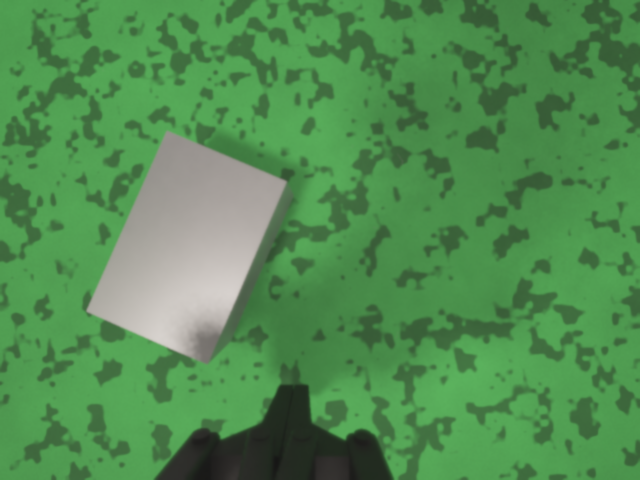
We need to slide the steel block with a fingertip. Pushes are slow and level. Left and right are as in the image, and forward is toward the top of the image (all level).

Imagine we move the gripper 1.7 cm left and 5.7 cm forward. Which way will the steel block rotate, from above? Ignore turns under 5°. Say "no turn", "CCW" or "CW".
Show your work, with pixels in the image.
The push goes from (293, 402) to (248, 243).
In the image, it goes mostly up.
The center of mass is at (202, 246).
The push's line passes right of the center of mass.
Pushing up, right of the center of mass, turns it counterclockwise.
Answer: CCW
